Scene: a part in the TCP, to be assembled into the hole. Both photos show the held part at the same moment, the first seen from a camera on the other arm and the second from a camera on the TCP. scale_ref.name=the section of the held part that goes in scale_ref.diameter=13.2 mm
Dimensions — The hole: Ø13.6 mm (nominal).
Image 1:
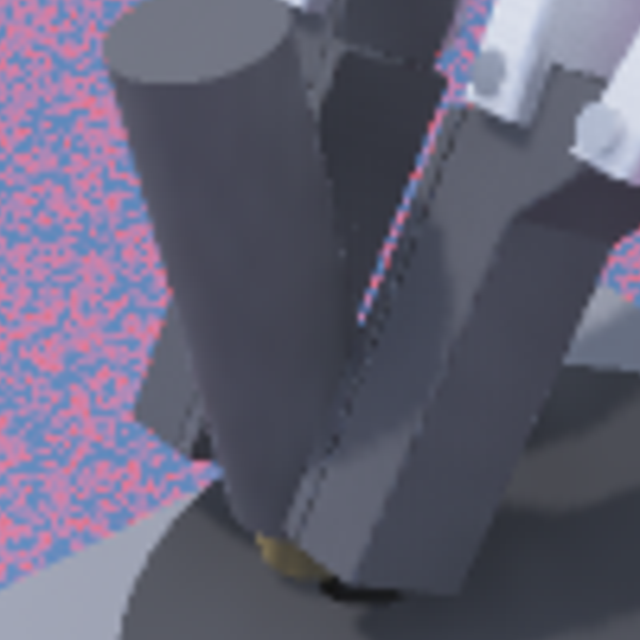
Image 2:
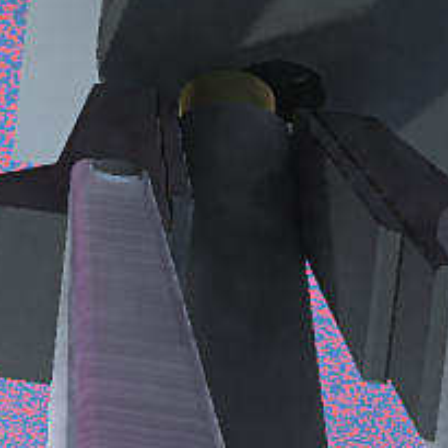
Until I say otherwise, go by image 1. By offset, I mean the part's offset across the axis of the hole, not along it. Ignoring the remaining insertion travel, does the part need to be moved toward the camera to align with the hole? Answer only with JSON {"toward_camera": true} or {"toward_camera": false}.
{"toward_camera": true}

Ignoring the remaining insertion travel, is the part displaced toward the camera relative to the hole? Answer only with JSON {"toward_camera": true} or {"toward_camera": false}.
{"toward_camera": false}

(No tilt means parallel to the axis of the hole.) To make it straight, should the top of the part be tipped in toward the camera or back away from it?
It should be tipped 3 degrees back away from the camera.

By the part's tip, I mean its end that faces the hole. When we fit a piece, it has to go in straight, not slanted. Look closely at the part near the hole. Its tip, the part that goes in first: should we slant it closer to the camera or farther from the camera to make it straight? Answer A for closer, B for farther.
A
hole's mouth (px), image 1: (378, 561)
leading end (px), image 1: (324, 536)
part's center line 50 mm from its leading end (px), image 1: (219, 124)
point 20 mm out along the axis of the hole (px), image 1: (343, 401)
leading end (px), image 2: (226, 98)
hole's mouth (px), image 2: (276, 93)
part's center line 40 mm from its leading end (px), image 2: (243, 396)
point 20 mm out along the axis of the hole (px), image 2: (286, 219)
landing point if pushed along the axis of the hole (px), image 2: (226, 95)
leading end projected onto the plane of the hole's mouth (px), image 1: (325, 540)

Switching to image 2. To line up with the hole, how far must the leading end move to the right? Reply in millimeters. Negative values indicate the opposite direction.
7.0
